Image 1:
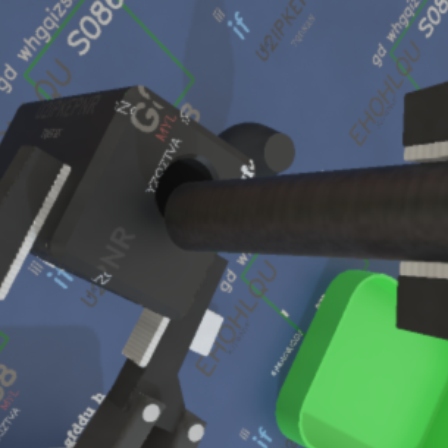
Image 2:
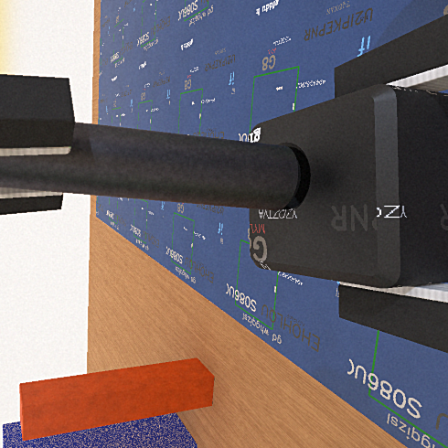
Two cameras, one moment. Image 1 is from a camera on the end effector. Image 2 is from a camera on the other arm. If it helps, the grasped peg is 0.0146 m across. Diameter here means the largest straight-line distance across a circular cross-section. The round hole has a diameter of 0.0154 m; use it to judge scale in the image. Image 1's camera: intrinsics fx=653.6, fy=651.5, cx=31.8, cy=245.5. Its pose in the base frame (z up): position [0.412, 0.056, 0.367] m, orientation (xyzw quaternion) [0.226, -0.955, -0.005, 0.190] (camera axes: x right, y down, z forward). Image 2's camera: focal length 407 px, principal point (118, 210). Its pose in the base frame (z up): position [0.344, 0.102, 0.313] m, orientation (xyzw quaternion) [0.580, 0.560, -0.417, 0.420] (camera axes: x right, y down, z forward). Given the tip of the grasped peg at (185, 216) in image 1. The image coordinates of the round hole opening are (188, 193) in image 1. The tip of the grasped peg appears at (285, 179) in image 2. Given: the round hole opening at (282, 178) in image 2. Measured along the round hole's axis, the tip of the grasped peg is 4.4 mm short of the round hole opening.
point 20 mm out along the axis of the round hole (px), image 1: (247, 200)
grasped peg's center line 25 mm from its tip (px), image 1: (281, 215)
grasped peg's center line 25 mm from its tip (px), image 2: (180, 168)
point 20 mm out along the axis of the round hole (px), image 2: (212, 176)
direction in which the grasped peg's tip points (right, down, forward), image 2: [0.98, 0.08, 0.18]
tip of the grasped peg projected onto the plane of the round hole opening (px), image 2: (300, 179)
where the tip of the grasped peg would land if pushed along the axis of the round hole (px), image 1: (173, 214)
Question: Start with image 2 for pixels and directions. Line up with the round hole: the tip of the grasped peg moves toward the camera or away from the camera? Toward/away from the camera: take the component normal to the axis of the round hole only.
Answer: away
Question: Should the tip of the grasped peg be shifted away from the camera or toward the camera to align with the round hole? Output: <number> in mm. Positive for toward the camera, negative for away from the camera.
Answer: -5.8
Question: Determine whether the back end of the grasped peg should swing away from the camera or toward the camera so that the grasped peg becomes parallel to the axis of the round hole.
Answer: toward
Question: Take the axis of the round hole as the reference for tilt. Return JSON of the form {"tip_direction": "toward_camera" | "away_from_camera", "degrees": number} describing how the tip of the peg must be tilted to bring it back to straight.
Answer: {"tip_direction": "away_from_camera", "degrees": 11}
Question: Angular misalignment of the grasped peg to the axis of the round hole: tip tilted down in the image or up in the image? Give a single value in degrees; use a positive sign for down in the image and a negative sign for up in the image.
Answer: 4
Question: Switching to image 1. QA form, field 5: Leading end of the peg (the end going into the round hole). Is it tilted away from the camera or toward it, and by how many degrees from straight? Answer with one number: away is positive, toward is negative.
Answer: -8°
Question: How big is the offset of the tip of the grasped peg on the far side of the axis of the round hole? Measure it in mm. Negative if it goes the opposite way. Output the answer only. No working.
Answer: -2.7
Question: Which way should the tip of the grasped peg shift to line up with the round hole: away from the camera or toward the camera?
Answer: away
